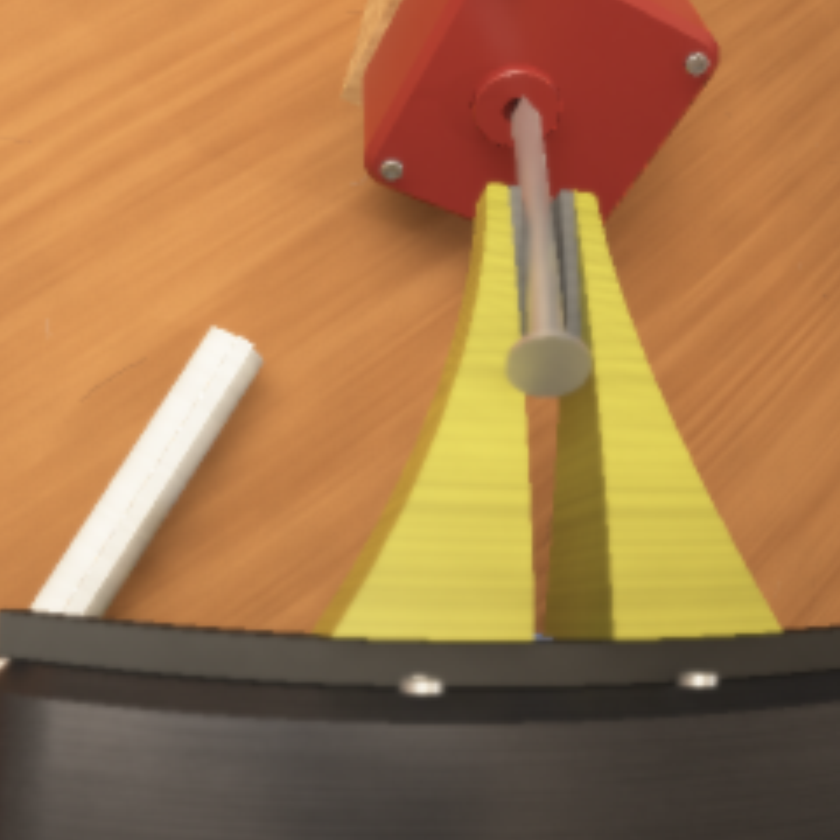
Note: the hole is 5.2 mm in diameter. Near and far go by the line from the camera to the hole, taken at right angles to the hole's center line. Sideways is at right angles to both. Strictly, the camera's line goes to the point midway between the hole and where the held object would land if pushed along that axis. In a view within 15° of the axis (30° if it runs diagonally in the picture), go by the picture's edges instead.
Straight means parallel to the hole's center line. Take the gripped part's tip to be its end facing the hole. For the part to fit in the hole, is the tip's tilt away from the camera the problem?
Yes

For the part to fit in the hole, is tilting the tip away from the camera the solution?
No

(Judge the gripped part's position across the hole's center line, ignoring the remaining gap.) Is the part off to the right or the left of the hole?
It's off to the right.

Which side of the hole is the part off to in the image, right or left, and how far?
Right, 2 mm

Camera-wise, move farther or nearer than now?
Farther

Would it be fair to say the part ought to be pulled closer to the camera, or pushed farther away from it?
pushed

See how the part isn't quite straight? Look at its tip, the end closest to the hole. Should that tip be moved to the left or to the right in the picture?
Left

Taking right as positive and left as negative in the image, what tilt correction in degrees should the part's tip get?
-4°
